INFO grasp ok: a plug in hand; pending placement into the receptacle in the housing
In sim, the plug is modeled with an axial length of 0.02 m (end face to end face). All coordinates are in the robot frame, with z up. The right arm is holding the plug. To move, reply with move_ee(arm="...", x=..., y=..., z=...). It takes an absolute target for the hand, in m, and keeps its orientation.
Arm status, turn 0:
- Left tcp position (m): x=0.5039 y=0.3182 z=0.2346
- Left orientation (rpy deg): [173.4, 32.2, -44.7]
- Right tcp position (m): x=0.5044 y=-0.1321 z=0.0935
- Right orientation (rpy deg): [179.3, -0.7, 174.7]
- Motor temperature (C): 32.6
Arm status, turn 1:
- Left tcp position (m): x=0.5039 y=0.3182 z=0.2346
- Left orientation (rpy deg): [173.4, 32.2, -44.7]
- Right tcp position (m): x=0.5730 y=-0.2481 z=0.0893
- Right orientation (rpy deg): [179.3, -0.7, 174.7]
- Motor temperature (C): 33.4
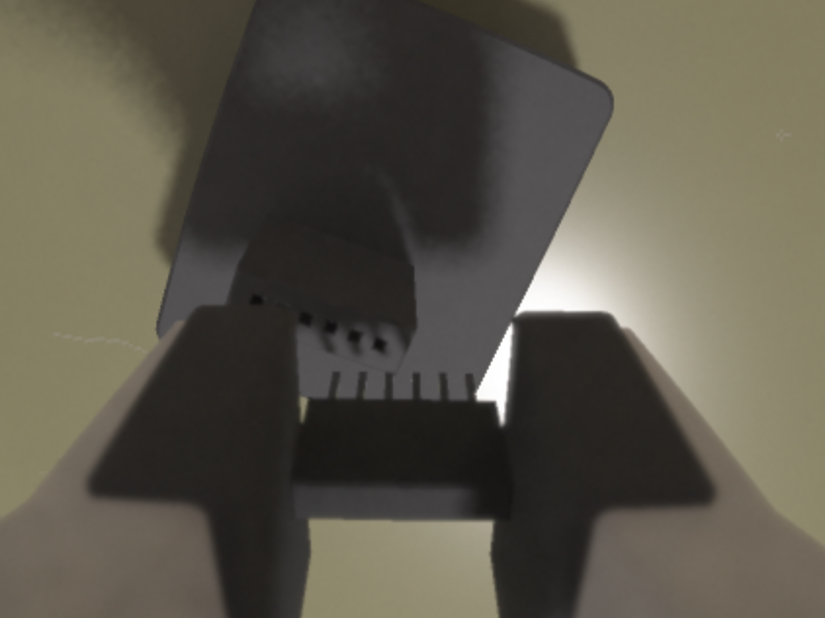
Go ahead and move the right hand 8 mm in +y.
move_ee(arm="right", x=0.5730, y=-0.2401, z=0.0893)
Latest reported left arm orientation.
[173.4, 32.2, -44.7]
